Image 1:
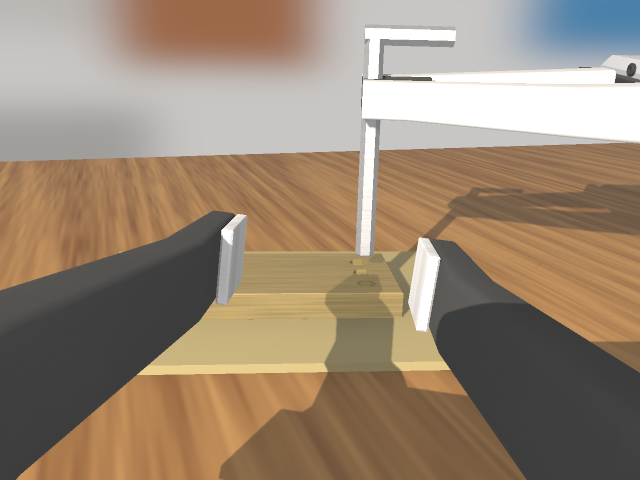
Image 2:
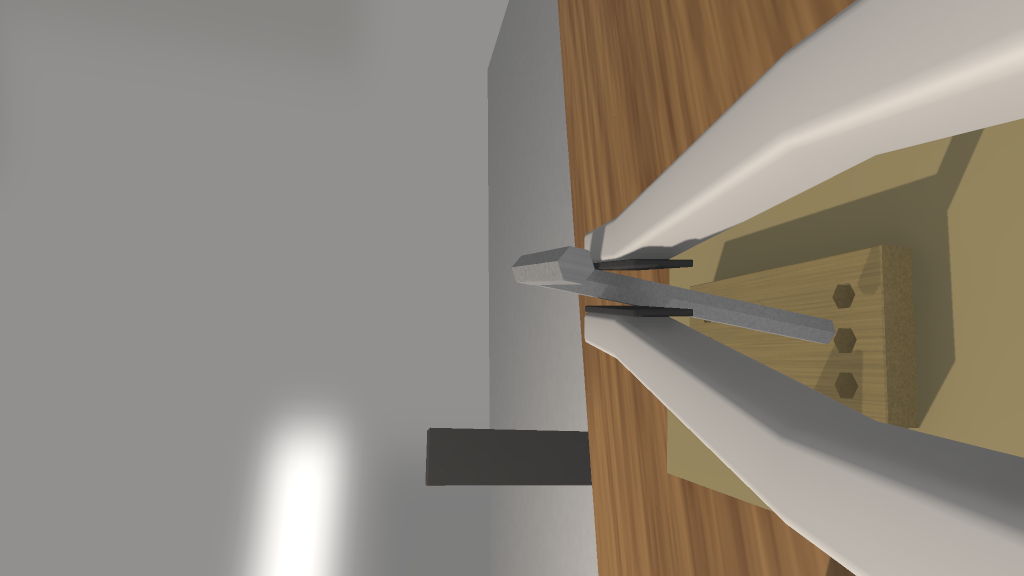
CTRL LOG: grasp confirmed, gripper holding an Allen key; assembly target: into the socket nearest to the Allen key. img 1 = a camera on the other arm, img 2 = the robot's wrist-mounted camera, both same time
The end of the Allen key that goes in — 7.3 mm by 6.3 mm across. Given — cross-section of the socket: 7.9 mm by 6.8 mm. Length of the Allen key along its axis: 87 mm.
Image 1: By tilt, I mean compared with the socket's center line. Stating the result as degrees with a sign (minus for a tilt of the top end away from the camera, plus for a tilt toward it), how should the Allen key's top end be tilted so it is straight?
+6°

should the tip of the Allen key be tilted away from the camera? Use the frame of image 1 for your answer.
yes

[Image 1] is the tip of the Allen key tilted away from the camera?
no

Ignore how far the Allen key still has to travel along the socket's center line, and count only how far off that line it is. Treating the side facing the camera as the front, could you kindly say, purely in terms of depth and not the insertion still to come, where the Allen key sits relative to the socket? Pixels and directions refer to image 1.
Behind it

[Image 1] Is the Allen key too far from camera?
Yes

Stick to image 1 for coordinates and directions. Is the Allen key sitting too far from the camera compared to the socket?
Yes
